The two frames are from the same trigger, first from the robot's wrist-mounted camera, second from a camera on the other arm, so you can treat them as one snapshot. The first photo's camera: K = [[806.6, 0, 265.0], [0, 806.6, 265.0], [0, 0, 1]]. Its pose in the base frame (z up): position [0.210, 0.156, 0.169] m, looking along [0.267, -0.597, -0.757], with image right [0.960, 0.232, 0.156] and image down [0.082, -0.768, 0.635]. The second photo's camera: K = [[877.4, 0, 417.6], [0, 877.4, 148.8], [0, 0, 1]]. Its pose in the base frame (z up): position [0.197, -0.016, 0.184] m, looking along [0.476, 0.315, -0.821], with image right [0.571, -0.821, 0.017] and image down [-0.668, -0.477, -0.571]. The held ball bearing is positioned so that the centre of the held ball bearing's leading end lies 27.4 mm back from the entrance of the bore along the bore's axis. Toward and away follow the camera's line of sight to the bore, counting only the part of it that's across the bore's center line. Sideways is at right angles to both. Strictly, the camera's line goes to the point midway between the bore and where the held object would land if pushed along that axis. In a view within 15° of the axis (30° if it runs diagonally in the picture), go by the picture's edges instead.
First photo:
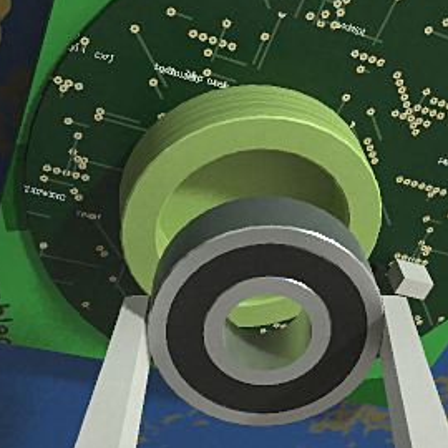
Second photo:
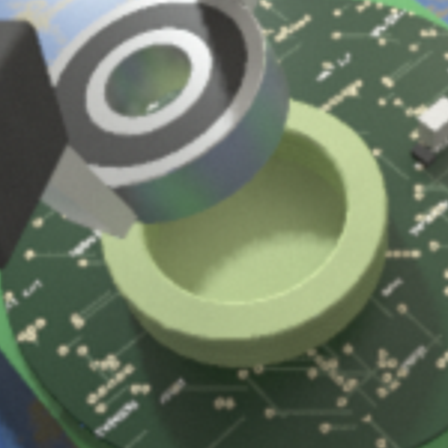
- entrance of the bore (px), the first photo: (254, 233)
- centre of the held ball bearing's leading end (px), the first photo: (263, 297)
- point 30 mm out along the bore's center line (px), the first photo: (278, 333)
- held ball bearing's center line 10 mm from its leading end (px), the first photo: (266, 327)
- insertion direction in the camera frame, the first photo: [-0.16, -0.63, 0.76]
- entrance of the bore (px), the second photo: (245, 207)
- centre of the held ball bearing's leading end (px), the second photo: (179, 121)
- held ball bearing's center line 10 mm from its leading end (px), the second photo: (152, 85)
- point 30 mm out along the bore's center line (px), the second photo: (219, 114)
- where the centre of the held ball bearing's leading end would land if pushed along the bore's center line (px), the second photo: (208, 205)
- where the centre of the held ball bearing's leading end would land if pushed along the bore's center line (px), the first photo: (242, 207)
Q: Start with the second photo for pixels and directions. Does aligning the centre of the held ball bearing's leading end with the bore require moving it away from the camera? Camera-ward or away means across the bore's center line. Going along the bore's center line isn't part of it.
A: no
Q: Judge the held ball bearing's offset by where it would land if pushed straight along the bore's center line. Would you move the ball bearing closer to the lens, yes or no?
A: Yes
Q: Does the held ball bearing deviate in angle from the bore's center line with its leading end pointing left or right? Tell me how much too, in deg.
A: 12° right
